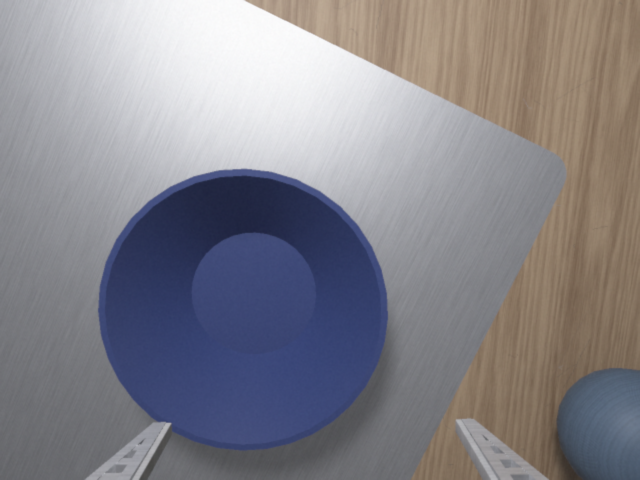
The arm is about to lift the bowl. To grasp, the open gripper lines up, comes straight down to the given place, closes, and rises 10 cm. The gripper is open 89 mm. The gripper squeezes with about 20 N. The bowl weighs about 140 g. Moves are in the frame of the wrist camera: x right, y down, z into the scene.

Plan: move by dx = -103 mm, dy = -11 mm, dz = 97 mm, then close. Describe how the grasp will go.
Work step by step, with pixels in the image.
Open fingertips: (25, 335) and (200, 333)
Their height above the table: 54 mm
Way in: clear.
Between the pads: nothing. They close 5 mm short of it.
Answer: The fingers miss it, and close on air.

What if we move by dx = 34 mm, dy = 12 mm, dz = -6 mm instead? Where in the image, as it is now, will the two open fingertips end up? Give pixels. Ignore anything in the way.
(277, 474) and (570, 470)

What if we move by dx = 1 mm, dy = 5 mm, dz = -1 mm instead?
(172, 445) and (458, 441)
